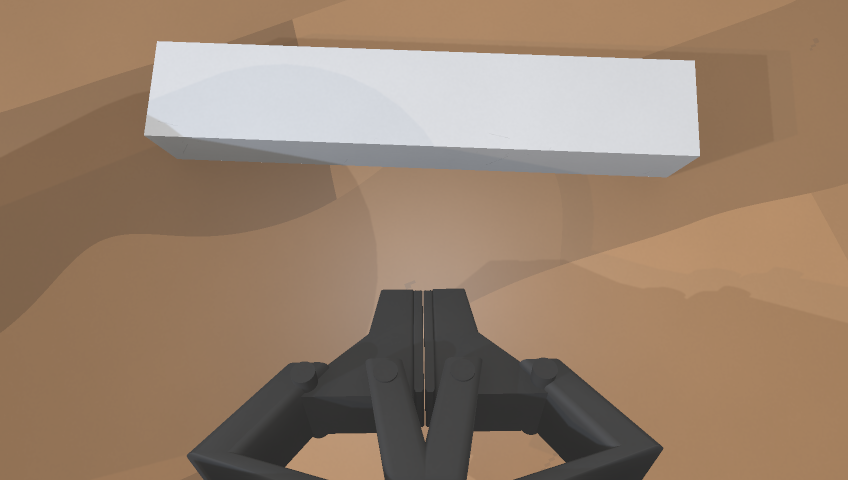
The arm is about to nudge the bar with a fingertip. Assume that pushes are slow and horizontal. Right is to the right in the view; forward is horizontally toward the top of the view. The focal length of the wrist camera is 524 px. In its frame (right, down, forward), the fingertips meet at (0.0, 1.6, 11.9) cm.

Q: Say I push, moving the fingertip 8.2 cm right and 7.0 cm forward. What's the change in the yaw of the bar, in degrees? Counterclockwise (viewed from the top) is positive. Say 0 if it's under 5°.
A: 20

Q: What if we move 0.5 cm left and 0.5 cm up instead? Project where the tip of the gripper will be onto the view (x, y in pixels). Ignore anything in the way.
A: (398, 309)

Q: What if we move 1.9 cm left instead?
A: (338, 310)

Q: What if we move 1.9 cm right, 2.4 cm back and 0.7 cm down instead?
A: (504, 415)
